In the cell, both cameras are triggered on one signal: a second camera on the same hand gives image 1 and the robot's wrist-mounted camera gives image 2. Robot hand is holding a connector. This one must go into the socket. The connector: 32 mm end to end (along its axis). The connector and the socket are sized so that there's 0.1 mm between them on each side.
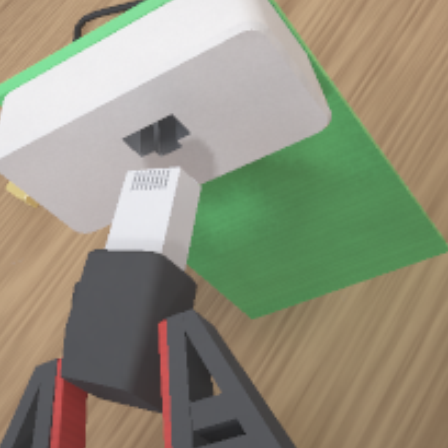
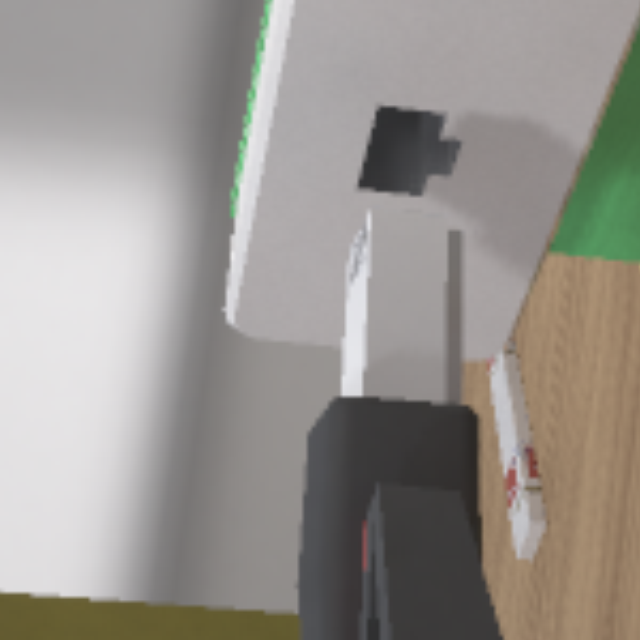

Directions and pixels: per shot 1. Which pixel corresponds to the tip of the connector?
(163, 177)
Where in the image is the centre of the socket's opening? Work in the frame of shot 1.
(156, 136)
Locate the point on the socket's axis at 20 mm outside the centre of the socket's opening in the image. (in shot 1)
(163, 231)
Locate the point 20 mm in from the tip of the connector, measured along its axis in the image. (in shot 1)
(134, 299)
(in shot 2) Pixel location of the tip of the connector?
(396, 231)
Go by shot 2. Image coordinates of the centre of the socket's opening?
(400, 152)
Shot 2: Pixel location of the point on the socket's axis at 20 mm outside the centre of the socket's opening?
(408, 336)
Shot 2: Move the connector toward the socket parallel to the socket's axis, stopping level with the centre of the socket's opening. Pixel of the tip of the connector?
(393, 140)
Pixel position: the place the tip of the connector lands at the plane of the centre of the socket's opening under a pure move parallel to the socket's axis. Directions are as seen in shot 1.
(159, 130)
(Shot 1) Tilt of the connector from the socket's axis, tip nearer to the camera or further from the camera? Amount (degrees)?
Nearer, 12°
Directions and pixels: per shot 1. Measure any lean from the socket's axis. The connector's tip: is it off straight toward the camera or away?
Toward, by 12°.
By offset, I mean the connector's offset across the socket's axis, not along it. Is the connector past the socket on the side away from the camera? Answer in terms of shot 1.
No
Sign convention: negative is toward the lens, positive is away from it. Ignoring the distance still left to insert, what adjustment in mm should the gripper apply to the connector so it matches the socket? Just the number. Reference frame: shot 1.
1.7
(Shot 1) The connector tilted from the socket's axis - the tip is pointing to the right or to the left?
Right
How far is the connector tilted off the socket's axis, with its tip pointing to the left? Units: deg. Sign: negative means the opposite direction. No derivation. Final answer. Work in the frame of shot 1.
-18
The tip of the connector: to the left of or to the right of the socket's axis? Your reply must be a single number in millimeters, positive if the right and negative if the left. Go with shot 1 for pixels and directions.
0.8
